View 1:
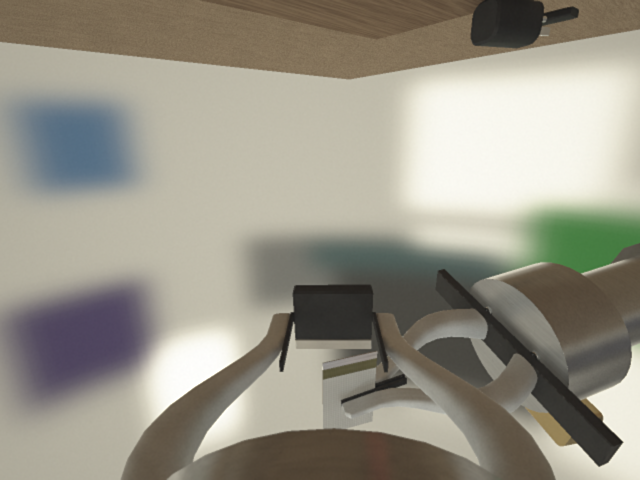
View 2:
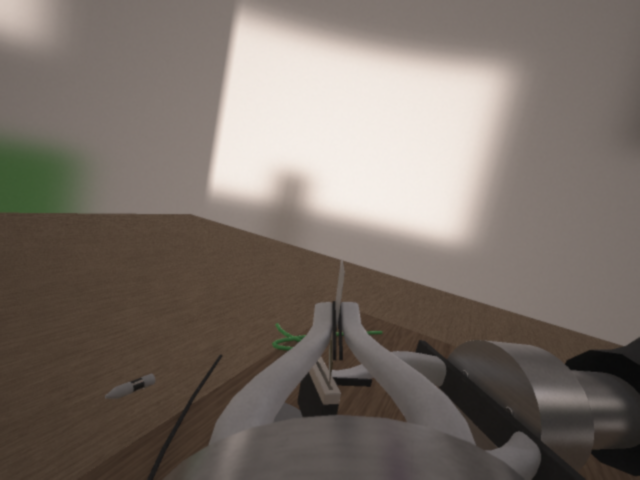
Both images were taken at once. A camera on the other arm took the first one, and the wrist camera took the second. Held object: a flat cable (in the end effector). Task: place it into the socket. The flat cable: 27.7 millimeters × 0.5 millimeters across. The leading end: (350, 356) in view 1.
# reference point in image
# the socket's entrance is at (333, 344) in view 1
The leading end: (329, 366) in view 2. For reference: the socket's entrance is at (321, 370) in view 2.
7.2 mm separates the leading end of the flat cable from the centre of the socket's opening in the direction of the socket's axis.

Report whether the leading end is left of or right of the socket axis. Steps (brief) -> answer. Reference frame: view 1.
Leading end at (350, 356), socket at (333, 344)
Gap along the axis ≈ 7.2 mm
Pushed straight in, it lands at (350, 344)
Its miss has a component of 17.4 px right
Scale that way ≈ 2.14 px/mm
Offset = 17.4 / 2.14 = 8.1 mm
So: right
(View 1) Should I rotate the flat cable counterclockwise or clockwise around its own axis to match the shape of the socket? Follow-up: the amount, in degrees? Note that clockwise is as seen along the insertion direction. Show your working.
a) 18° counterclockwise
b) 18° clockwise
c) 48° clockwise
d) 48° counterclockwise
Across its leading end, its midline runs from (324, 362) to (375, 351)
Matched to the socket, that would run from (322, 356) to (378, 357)
So it's rolled about 18° clockwise
So: a
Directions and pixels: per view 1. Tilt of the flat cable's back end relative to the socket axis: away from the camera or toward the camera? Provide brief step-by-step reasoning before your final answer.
Leading end at (350, 356)
30 mm back along its center line: (348, 403)
If it were straight, that would be at (349, 405)
The difference has a component of 1.9 px away from the camera
At about 1.57 px/mm, that's 1.9 / 1.57 = 1.2 mm
Its back end leans asin(1.2 / 30) = 2° that way, so its leading end points toward the camera
So: away
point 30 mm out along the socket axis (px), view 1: (333, 394)
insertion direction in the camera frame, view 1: [-0.02, -0.94, -0.35]
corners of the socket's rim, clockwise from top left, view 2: (311, 354), (315, 354), (333, 389), (329, 389)
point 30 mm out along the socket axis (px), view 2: (332, 311)
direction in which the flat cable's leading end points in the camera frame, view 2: [-0.11, 0.98, 0.18]
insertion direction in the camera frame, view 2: [-0.16, 0.97, 0.18]
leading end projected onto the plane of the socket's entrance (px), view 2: (326, 380)
